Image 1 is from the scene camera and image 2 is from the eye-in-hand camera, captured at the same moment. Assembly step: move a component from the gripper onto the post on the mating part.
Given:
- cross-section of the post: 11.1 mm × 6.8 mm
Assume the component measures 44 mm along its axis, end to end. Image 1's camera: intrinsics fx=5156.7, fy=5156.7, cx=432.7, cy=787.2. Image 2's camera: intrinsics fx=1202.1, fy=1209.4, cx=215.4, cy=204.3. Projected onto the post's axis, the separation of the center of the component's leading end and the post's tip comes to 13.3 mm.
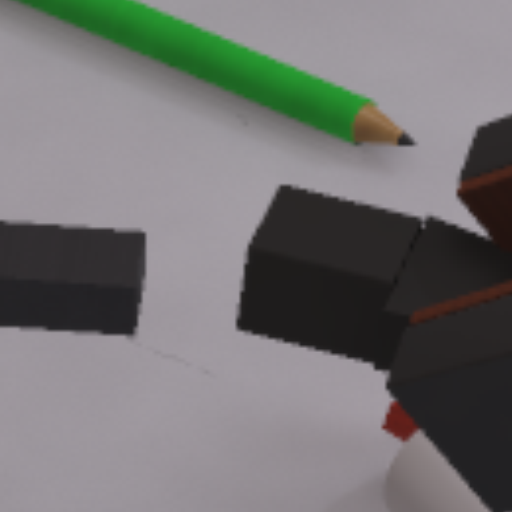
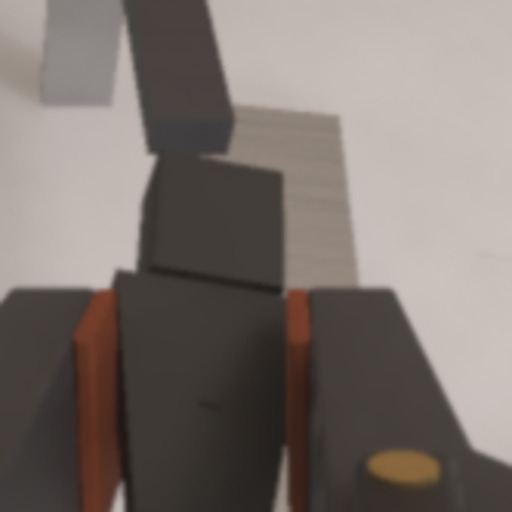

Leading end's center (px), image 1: (258, 256)
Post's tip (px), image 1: (140, 283)
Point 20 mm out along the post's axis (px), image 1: (315, 296)
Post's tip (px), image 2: (191, 138)
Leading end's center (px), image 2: (211, 187)
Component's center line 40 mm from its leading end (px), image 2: (199, 493)
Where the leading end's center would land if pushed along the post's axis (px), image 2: (195, 110)
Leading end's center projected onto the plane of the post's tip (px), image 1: (140, 247)
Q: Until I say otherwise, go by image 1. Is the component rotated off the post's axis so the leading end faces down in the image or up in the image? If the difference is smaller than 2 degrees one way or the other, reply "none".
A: Up
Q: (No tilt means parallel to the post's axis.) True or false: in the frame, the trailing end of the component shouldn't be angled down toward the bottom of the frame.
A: True
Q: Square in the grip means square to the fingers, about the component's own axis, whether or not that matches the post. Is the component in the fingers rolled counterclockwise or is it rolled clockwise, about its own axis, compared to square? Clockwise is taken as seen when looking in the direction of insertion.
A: Clockwise
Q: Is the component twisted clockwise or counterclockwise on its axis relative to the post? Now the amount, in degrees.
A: Clockwise, 5 degrees
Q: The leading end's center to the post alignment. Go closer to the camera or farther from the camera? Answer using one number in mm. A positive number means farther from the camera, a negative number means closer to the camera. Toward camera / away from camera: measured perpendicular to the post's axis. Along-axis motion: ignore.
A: 3.1
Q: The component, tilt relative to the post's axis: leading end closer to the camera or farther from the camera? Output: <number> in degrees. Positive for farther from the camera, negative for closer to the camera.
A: 6
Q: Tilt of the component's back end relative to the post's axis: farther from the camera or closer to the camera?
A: Closer
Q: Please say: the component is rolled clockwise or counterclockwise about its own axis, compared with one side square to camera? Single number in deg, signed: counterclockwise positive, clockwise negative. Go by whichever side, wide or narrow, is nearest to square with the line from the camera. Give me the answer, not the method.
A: 31
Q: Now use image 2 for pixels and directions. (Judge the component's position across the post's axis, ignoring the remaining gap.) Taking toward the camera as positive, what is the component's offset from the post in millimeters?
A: 4.9 mm
